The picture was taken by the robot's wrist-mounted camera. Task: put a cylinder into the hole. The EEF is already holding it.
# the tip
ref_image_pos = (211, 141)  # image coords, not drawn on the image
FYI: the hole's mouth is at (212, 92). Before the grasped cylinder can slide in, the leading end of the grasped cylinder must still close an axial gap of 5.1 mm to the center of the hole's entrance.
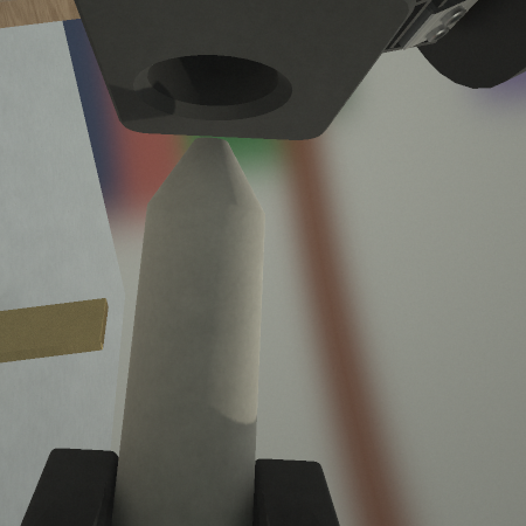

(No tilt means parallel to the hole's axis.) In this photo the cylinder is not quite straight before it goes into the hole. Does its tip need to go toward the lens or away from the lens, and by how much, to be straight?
Away from the lens, 5°
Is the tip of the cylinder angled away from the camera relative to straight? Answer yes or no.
no
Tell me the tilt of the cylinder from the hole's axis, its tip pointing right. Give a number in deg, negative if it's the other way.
2
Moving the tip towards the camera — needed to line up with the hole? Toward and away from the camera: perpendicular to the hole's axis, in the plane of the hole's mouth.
yes
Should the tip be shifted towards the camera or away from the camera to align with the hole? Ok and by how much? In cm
0.74 cm towards
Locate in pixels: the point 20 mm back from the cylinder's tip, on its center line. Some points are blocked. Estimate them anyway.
(200, 276)
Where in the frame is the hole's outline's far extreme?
(211, 116)
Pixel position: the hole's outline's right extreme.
(278, 94)
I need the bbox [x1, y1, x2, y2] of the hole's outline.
[146, 61, 278, 116]
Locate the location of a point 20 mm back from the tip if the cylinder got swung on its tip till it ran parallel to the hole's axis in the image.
(206, 276)
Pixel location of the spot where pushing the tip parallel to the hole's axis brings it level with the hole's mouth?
(212, 111)
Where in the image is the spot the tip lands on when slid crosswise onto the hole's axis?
(211, 125)
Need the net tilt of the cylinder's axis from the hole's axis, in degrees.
5
